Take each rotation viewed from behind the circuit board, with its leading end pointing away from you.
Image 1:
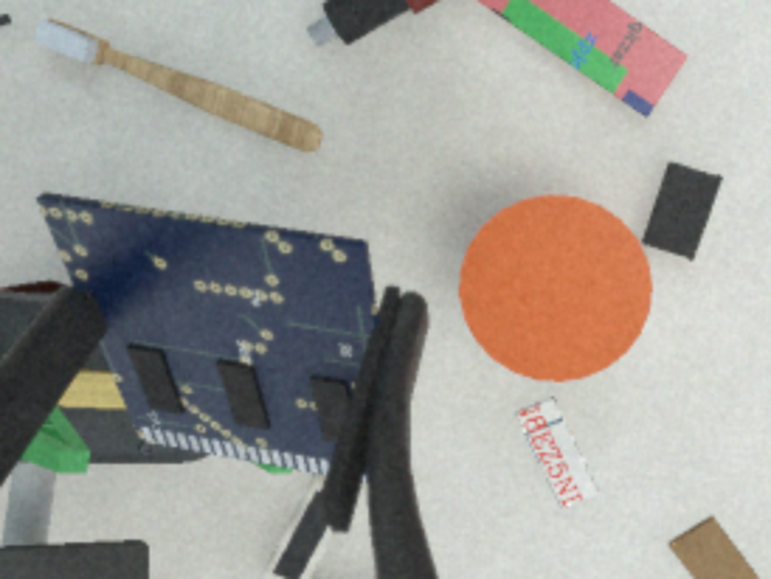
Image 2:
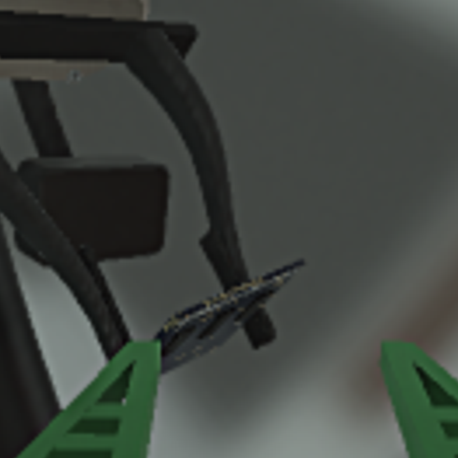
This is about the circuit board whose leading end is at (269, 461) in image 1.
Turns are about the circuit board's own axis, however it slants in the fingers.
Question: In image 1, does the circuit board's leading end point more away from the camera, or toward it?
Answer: away
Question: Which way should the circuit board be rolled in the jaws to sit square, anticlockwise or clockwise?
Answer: anticlockwise
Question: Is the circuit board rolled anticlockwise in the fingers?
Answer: no
